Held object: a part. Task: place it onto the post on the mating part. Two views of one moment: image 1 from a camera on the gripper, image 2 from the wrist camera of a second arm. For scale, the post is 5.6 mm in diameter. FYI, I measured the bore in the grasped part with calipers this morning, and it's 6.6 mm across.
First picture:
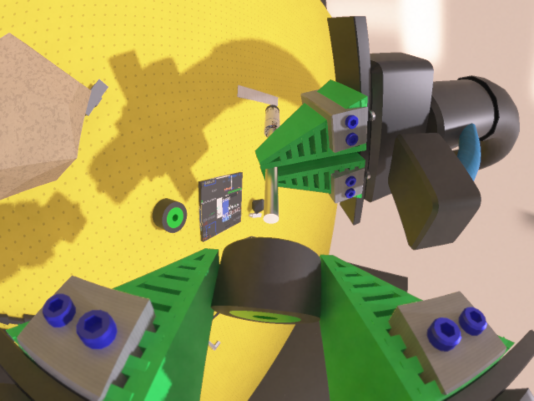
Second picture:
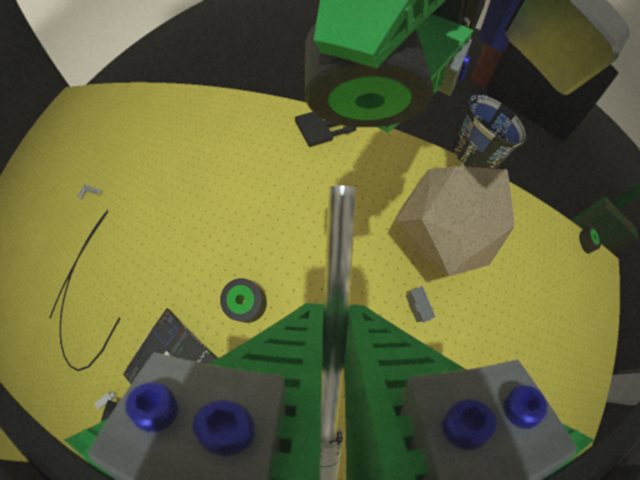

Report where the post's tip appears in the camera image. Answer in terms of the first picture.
(271, 218)
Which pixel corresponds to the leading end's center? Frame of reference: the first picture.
(271, 259)
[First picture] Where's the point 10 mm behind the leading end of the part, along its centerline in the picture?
(267, 293)
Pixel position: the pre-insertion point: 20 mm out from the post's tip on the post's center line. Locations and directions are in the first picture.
(270, 269)
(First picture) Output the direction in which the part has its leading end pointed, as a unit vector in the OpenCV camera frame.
[0.11, -0.77, 0.62]
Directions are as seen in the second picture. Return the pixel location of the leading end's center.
(370, 101)
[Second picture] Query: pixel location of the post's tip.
(342, 187)
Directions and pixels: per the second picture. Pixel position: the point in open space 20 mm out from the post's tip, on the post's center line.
(345, 99)
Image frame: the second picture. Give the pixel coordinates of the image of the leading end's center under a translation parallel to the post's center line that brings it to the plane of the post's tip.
(369, 188)
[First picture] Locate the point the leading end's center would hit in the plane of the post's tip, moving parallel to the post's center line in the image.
(272, 208)
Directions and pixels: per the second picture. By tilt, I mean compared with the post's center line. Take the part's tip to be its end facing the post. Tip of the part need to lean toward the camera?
No
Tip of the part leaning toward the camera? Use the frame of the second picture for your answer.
Yes
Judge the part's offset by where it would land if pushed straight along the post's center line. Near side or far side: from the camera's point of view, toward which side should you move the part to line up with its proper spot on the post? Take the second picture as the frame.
Far side
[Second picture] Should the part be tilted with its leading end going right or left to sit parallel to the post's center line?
Left
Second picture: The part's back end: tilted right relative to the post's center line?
No
